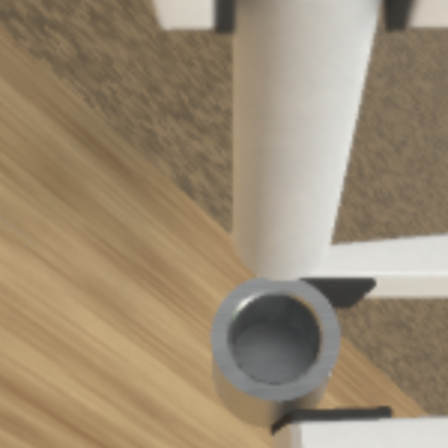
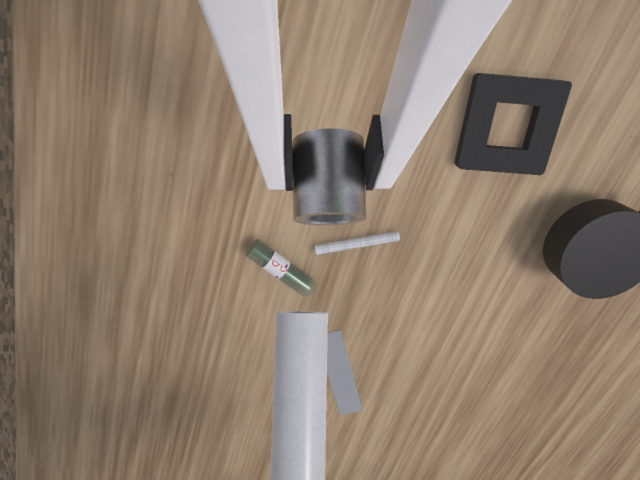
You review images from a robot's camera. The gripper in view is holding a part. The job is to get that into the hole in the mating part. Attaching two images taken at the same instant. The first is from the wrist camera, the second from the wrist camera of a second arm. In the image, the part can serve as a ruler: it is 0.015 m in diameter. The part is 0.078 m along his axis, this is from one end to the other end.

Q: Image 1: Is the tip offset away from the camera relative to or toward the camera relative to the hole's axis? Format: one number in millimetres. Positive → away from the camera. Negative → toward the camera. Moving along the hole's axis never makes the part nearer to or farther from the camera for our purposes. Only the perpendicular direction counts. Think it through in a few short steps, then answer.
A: Image 1: tip at (281, 234), hole at (275, 336)
Image 2: tip at (301, 312), hole at (329, 219)
Let g be the gap along the axis, d the offset away from image 1's camera, and s the offset to the right in image 1
s ≈ -1.4 mm
In image 1 it looks 15.3 mm out along the axis: 0.26 g + 0.97 d + 0.01 s = 15.3
In image 2 it looks 26.5 mm out along the axis: 0.98 g - 0.05 d - 0.17 s = 26.5
Solving: g = 27.2 mm, d = 8.5 mm
Final answer: 8.5
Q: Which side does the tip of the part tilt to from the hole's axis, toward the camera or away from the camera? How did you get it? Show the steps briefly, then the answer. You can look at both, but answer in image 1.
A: If it were straight, the part would be seen about 20° from end-on
It's seen about 22° from end-on
Its rear end leans 22 - 20 = 2° away from the camera, so its tip points toward the camera
Final answer: Toward
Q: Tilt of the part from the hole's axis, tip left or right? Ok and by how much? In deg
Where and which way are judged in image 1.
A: 1° right
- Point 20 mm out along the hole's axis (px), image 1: (280, 303)
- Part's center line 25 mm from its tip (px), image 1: (289, 164)
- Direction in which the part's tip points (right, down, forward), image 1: [-0.03, 0.41, 0.91]
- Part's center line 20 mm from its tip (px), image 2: (300, 384)
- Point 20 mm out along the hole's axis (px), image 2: (331, 286)
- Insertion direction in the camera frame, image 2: [-0.02, -0.99, 0.13]
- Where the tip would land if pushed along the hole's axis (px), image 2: (300, 219)
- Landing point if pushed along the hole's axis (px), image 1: (274, 287)
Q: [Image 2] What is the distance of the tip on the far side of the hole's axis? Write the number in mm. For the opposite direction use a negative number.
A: -1.0
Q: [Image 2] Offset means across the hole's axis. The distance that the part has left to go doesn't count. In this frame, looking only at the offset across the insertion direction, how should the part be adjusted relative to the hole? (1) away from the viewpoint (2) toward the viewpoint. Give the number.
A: 1
